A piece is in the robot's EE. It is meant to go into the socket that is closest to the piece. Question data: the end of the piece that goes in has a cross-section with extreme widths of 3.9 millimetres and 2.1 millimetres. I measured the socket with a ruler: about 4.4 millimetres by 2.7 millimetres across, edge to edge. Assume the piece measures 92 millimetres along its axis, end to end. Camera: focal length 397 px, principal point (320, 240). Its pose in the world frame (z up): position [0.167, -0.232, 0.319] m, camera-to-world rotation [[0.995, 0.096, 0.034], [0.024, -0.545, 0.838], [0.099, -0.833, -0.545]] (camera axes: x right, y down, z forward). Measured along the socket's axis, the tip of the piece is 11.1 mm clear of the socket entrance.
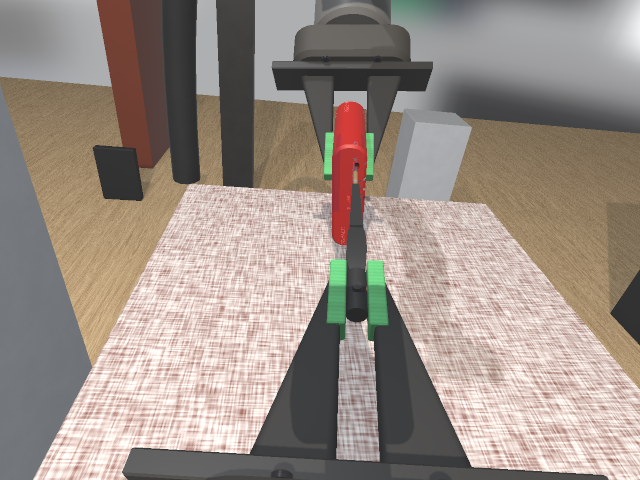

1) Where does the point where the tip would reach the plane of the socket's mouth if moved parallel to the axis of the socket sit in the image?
(355, 163)
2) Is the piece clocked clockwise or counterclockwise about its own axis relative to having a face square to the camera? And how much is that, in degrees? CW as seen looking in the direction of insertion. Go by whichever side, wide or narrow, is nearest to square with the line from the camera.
Can't tell exactly from this view: probably between 23° clockwise and 14° counterclockwise. I'd look again from closer, or from another side.
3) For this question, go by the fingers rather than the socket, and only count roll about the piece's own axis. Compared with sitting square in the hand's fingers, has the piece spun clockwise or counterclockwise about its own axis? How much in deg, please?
Unclear from this view: somewhere between 11° clockwise and 26° counterclockwise. A closer look or another angle would help.
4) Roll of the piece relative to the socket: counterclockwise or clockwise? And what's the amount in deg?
Can't tell exactly from this view: somewhere between 9° clockwise and 29° counterclockwise. I'd look again from closer, or from another side.
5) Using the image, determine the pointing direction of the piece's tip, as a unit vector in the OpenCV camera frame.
[0.06, -0.65, 0.76]
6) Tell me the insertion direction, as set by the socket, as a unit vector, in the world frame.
[0.02, 0.99, 0.14]
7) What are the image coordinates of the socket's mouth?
(356, 166)
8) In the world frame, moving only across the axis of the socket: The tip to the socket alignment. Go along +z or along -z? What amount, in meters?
0.0016 m -z
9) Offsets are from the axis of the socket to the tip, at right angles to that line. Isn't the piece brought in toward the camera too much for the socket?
Yes
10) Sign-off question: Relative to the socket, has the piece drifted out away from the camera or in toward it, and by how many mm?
In toward the camera, 1.8 mm
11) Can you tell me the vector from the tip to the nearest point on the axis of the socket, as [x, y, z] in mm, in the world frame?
[1.1, 0.2, -1.6]
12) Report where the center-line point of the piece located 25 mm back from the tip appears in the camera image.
(355, 202)
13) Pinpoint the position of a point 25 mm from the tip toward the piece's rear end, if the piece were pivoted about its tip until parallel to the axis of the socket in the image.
(355, 202)
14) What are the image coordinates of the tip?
(355, 174)
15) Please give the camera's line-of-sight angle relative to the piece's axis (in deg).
31
